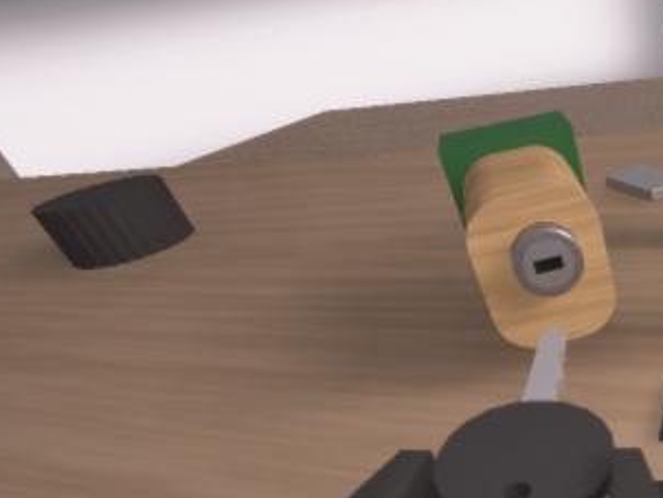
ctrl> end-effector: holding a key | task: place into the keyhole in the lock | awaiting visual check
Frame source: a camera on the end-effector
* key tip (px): x=560, y=332
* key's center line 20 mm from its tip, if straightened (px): x=575, y=385
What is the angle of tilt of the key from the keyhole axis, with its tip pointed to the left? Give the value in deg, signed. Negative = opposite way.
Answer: -15.8
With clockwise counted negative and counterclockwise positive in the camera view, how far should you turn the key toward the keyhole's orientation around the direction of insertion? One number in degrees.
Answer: +7.6°
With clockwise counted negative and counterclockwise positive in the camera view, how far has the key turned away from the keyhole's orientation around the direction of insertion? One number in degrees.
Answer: -7.6°
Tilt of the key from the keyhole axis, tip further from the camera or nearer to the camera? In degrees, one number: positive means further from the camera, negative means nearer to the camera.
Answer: -1.0
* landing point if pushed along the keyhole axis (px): x=540, y=268
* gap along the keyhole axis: 34.0 mm
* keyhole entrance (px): x=548, y=264
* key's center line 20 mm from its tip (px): x=544, y=393
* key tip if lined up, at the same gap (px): x=570, y=328
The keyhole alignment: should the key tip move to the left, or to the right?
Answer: right
